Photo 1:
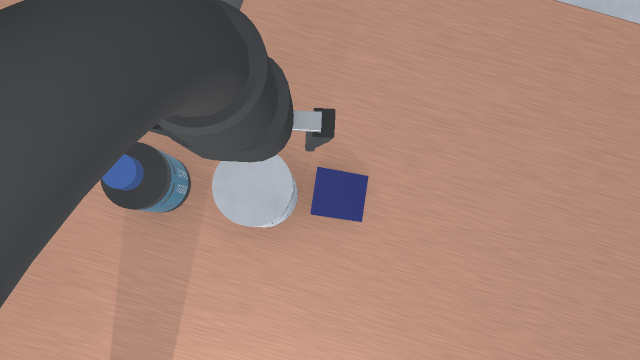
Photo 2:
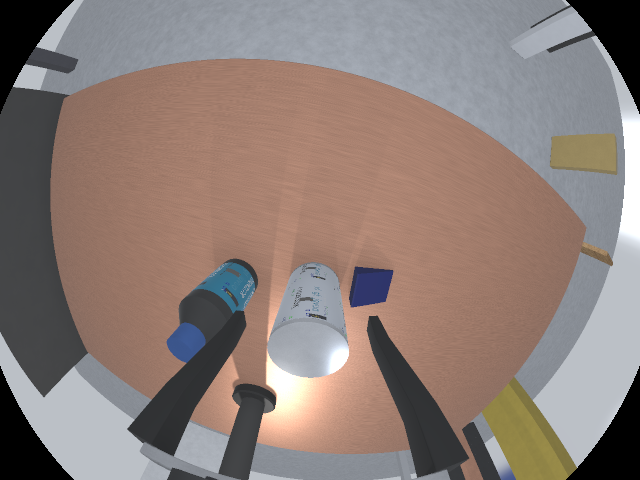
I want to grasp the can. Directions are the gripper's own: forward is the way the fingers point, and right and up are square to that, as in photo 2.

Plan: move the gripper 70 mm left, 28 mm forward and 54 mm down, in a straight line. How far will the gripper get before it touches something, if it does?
About 24 mm
